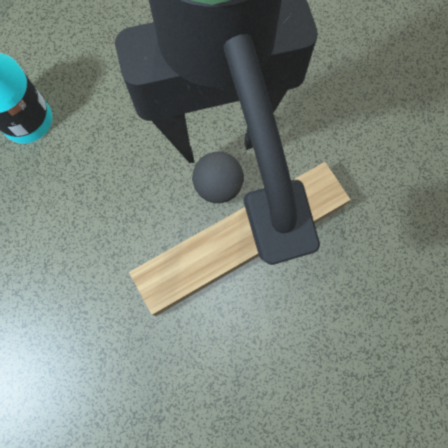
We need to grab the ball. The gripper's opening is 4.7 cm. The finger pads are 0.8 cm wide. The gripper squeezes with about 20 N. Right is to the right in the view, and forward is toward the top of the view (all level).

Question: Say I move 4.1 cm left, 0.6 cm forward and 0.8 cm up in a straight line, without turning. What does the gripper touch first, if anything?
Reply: Nothing
